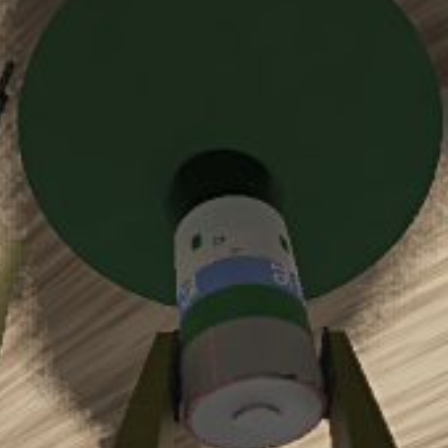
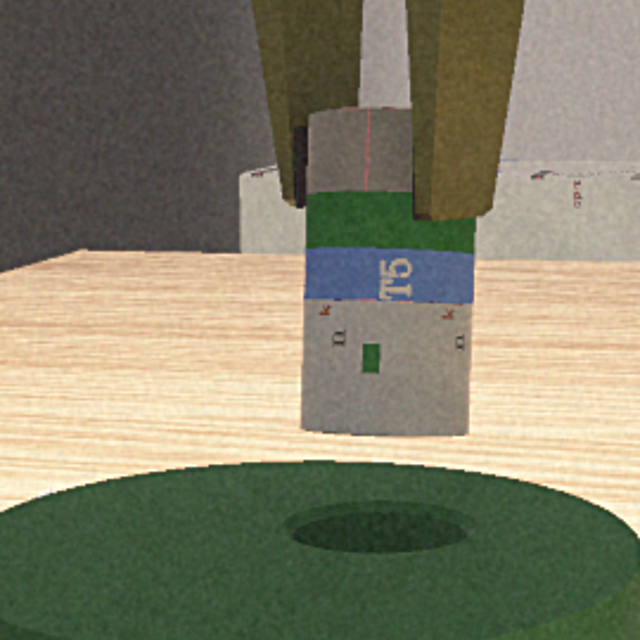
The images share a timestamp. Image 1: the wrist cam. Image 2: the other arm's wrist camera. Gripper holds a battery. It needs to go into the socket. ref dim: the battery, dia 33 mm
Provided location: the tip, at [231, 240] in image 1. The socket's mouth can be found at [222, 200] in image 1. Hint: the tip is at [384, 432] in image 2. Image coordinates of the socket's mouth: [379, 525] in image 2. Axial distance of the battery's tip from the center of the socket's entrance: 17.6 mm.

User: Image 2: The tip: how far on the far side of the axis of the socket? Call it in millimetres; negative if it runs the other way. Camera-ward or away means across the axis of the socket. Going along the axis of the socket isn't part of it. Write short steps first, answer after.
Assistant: Image 2: tip at [384, 432], socket at [379, 525]
Image 1: tip at [231, 240], socket at [222, 200]
Let g be the gap along the axis, d the offset away from image 2's camera, and s the offset to the right in image 2
s ≈ 1.1 mm
In image 2 it looks 18.1 mm out along the axis: 0.96 g + 0.27 d = 18.1
In image 1 it looks 2.9 mm across the axis (right is positive): 0.8 d - 0.61 s = 2.9
Solving: g = 17.6 mm, d = 4.5 mm
Answer: +4.5
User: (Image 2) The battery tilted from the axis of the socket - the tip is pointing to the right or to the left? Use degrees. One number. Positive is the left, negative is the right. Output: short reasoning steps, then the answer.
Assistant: Tip at [384, 432]
50 mm back along its center line: [392, 174]
If it were straight, that would be at [382, 174]
The difference has a component of 9.8 px to the right
At about 5.22 px/mm, that's 9.8 / 5.22 = 1.9 mm
Its rear end leans asin(1.9 / 50) = 2° that way, so its tip points to the left
Answer: +2
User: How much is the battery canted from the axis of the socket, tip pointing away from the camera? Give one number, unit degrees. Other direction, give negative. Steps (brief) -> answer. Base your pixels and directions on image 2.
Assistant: If it were straight, the battery would be seen about 77° from end-on
It's seen about 87° from end-on
Its rear end leans 87 - 77 = 10° further from the camera, so its tip points nearer to the camera
Answer: -10
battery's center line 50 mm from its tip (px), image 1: [251, 378]
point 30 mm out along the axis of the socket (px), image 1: [220, 254]
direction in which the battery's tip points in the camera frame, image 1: [-0.10, -0.79, 0.60]
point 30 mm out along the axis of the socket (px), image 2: [378, 373]
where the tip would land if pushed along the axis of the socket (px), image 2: [384, 519]
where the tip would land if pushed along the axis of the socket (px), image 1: [231, 210]
